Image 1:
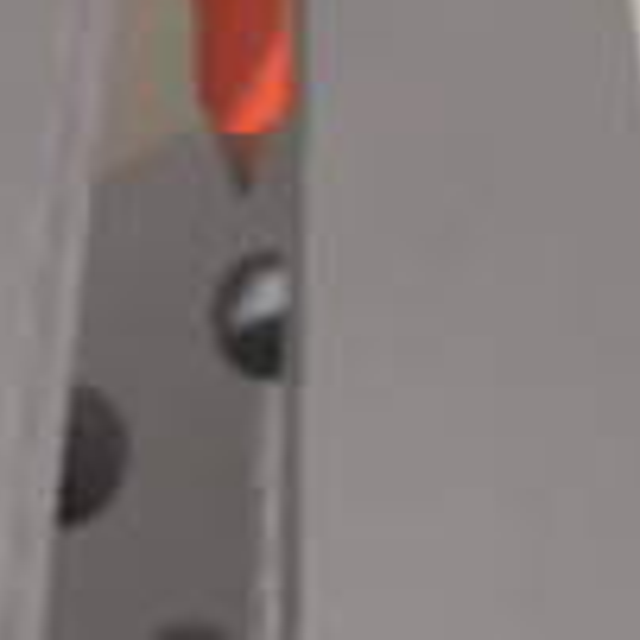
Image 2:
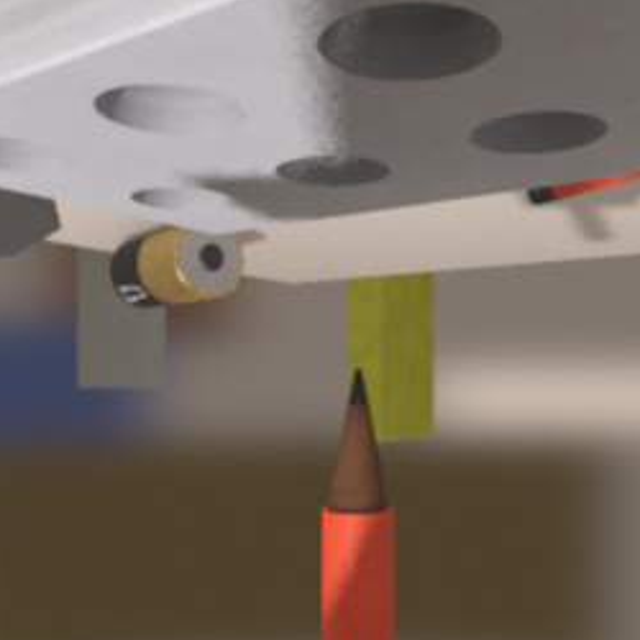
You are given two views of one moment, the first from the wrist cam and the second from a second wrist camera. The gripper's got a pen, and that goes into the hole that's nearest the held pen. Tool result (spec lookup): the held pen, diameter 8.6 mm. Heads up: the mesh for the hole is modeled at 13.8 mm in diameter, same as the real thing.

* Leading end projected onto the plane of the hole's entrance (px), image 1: (246, 323)
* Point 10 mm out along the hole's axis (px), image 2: (333, 255)
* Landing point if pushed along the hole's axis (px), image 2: (358, 169)

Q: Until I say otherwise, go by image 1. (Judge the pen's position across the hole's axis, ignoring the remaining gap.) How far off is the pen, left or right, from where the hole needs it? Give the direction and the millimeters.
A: 3.0 mm left
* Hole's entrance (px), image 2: (333, 172)
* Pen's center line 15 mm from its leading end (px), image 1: (240, 101)
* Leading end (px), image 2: (358, 369)
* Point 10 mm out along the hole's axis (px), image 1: (274, 260)

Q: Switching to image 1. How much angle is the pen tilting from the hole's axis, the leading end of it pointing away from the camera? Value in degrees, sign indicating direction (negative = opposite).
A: 0
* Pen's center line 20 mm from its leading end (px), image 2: (358, 538)
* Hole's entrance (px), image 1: (274, 314)
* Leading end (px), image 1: (242, 192)

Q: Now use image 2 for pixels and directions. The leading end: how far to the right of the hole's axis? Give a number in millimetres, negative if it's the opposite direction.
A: +3.0

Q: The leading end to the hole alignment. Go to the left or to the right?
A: Left
